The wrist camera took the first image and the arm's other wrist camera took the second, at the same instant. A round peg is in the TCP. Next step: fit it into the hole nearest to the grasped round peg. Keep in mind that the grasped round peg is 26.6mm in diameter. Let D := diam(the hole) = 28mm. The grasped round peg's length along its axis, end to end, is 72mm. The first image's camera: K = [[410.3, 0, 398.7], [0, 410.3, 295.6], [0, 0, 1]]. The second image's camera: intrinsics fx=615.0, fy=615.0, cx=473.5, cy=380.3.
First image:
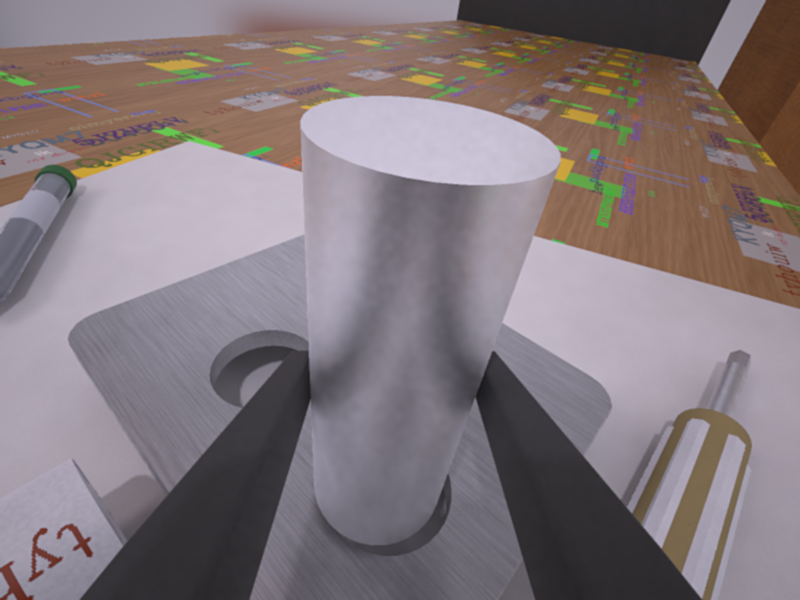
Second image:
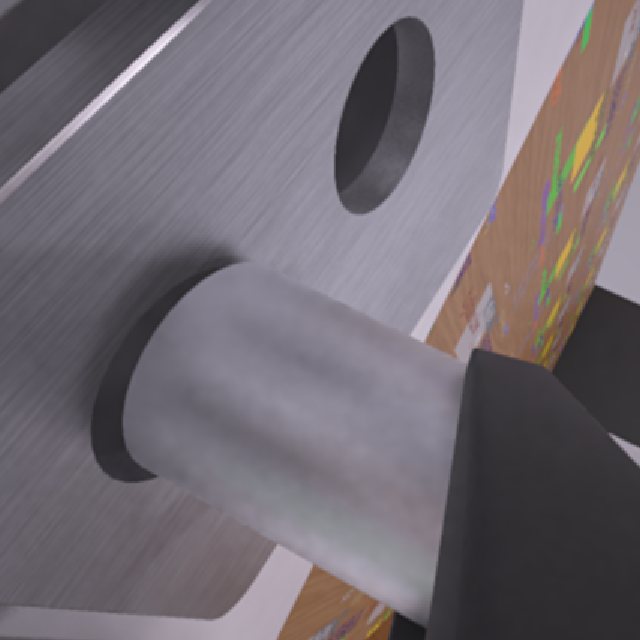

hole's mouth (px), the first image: (387, 484)
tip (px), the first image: (377, 476)
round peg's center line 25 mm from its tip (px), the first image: (389, 404)
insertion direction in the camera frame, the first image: [-0.11, 0.78, 0.62]
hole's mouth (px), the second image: (193, 376)
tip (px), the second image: (217, 368)
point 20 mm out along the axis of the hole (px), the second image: (337, 453)
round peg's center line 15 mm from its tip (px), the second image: (326, 426)
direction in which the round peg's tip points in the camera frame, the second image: [-0.89, -0.44, 0.15]
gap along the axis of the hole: 3 mm
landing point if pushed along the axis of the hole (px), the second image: (197, 358)
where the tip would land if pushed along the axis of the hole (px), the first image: (376, 482)
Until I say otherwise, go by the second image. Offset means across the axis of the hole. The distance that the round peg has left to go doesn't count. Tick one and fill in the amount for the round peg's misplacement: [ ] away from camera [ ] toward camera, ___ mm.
Toward camera, 1 mm
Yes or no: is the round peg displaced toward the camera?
Yes
